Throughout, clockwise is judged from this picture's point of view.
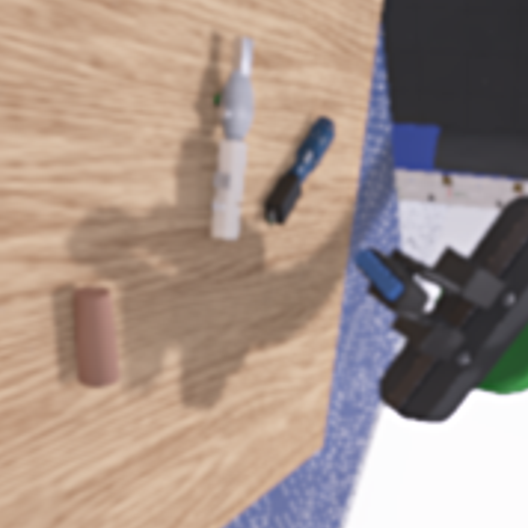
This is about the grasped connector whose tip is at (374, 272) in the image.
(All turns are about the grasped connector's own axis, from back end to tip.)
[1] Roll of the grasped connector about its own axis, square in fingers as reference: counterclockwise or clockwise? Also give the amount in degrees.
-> clockwise, 8°
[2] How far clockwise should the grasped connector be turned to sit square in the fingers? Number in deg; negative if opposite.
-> -8
